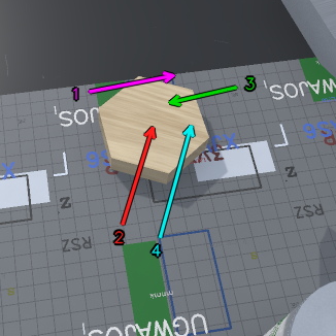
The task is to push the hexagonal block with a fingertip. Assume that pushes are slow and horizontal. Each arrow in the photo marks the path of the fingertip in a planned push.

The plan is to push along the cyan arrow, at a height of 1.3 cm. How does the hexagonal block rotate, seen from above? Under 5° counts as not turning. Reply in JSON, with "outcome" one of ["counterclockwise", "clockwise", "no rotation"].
{"outcome": "counterclockwise"}

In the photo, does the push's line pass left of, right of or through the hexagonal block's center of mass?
Right of it
